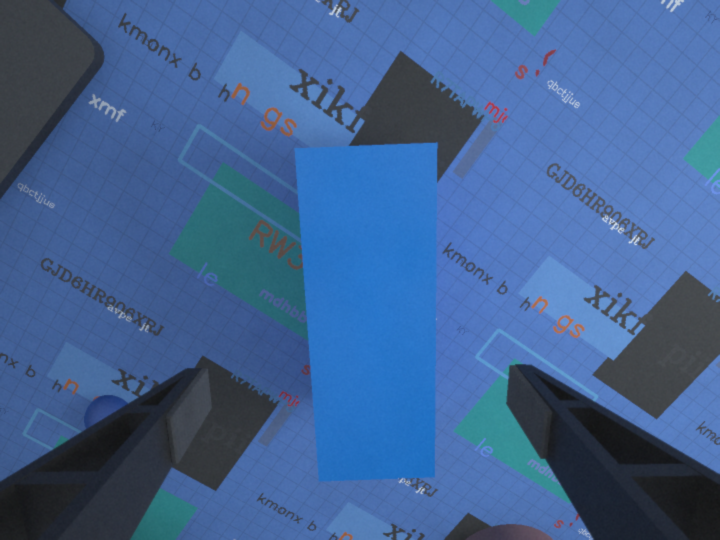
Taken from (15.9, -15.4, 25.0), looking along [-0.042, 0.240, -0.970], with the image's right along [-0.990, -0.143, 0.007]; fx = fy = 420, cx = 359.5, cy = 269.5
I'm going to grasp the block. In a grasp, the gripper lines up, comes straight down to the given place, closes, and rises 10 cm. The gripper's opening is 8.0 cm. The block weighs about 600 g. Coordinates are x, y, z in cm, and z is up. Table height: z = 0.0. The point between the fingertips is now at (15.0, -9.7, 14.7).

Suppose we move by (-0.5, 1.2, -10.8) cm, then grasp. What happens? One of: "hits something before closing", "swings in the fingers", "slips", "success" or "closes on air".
success

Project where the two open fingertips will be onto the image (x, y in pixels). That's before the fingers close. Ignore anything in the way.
(288, 303) and (440, 302)

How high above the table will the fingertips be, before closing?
4.0 cm
